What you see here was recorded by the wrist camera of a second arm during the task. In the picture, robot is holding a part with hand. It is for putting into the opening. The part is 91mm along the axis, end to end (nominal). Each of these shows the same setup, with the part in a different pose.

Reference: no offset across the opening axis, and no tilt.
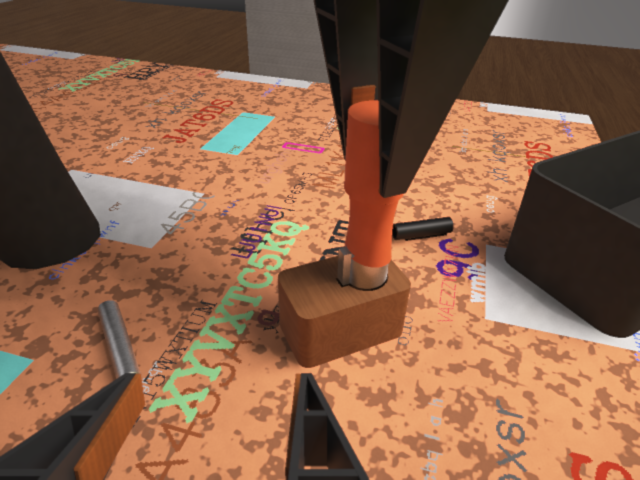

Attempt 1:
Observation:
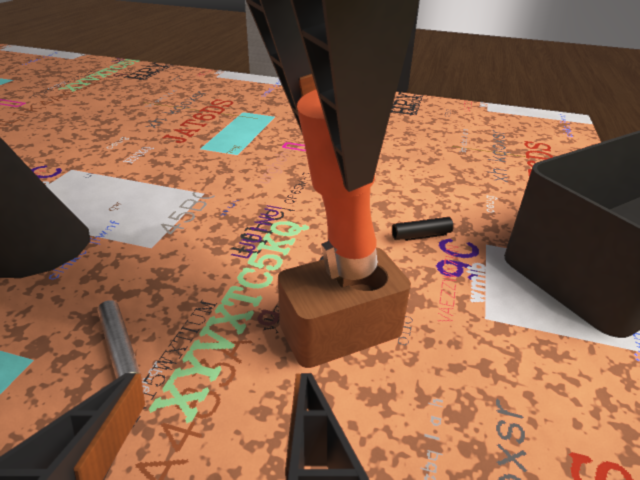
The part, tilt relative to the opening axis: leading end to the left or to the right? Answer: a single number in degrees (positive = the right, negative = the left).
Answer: 9

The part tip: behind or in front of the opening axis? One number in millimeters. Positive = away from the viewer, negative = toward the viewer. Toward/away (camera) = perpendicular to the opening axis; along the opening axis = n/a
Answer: -4.0

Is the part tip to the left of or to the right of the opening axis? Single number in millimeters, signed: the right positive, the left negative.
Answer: -5.8

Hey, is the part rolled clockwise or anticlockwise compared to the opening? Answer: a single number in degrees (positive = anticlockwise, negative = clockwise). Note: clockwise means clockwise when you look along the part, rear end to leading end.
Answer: 2

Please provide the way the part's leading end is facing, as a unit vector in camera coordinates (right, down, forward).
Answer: [0.14, 0.75, 0.65]

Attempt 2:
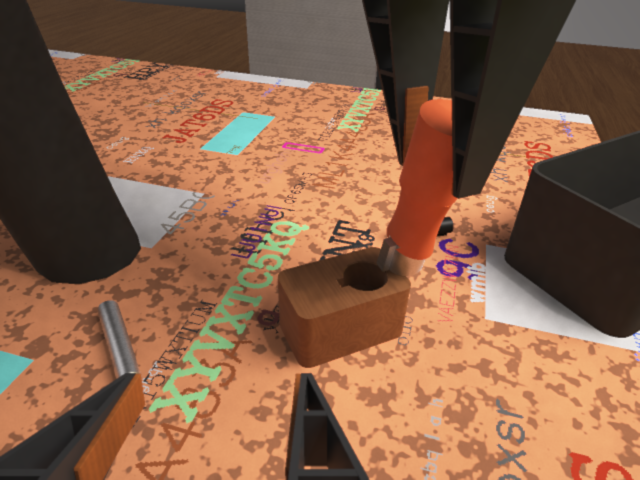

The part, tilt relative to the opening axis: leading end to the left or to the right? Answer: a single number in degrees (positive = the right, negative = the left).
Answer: -7

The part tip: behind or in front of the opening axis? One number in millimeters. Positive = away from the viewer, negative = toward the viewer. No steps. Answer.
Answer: 13.0

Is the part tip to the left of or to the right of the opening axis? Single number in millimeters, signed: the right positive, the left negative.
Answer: 18.6

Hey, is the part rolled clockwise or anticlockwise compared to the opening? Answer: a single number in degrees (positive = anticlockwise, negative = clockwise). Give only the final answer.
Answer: 4

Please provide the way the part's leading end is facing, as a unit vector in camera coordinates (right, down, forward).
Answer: [-0.12, 0.69, 0.71]

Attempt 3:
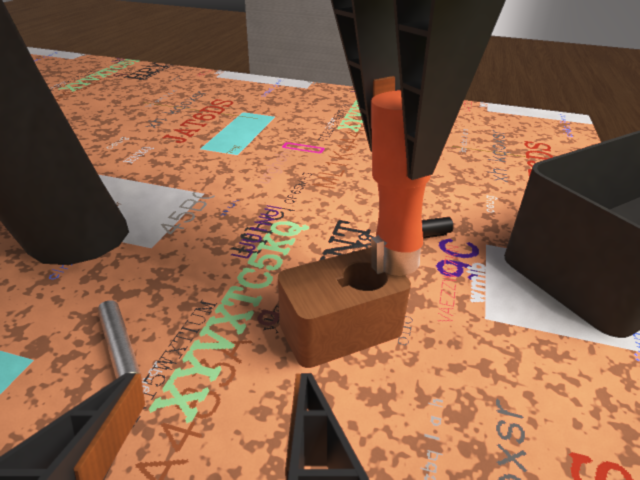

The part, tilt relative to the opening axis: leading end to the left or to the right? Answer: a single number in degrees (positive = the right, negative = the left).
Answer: 5

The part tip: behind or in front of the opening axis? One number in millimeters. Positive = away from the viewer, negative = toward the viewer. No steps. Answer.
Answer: 11.7

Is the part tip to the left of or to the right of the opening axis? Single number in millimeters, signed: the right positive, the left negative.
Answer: 17.0

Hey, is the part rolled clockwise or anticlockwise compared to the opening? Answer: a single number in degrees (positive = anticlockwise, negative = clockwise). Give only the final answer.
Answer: 0

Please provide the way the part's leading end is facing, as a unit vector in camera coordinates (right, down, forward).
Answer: [0.06, 0.84, 0.54]

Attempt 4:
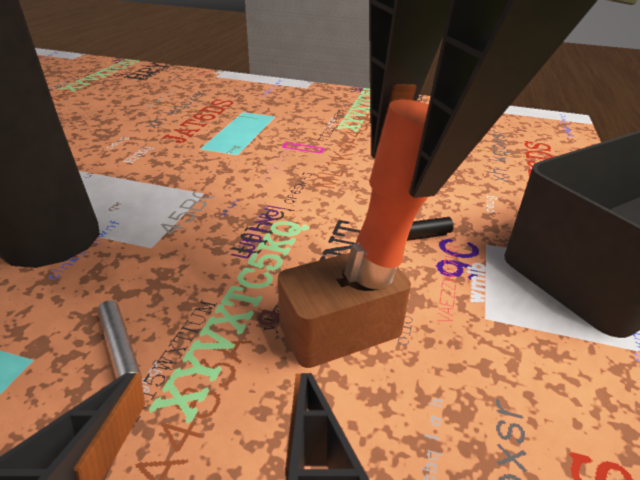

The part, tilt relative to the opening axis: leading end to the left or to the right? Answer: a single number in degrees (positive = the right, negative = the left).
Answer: -9

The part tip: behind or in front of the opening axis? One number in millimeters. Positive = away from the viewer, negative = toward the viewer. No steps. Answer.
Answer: -1.4

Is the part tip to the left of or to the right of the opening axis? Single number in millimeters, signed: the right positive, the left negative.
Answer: 3.1

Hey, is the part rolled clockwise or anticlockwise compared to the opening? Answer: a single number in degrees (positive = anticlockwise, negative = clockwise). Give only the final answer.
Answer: 0

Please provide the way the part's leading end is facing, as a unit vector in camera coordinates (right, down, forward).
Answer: [-0.19, 0.81, 0.56]

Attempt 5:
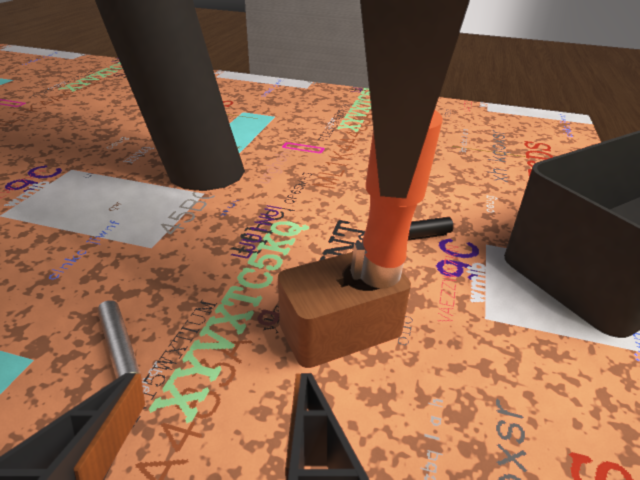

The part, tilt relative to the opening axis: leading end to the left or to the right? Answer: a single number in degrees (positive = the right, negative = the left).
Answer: -3

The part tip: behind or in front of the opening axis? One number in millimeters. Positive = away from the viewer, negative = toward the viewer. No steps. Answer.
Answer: 1.6

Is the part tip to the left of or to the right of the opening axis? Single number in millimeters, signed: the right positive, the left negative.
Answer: 7.3

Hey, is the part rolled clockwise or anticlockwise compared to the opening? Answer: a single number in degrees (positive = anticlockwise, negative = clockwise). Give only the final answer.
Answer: -14

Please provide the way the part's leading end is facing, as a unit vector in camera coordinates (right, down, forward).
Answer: [-0.07, 0.79, 0.61]

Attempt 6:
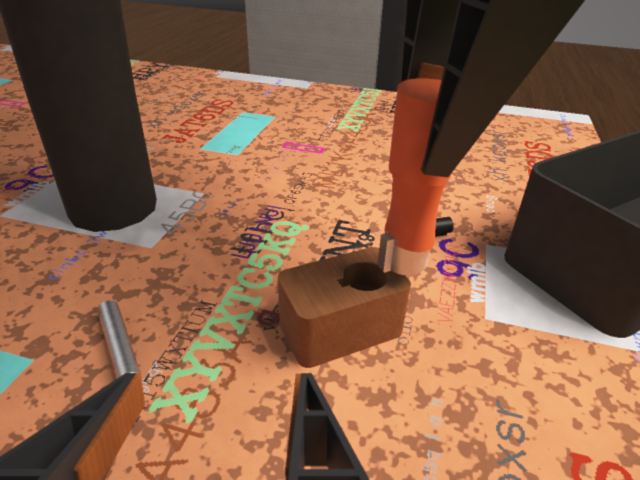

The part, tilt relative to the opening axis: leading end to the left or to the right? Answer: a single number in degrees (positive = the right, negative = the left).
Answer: 0

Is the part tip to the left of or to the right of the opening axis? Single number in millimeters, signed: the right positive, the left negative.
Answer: 19.7

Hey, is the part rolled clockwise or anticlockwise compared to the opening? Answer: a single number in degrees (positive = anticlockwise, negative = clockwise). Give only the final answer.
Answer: 3

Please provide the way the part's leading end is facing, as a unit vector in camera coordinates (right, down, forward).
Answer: [-0.03, 0.81, 0.58]
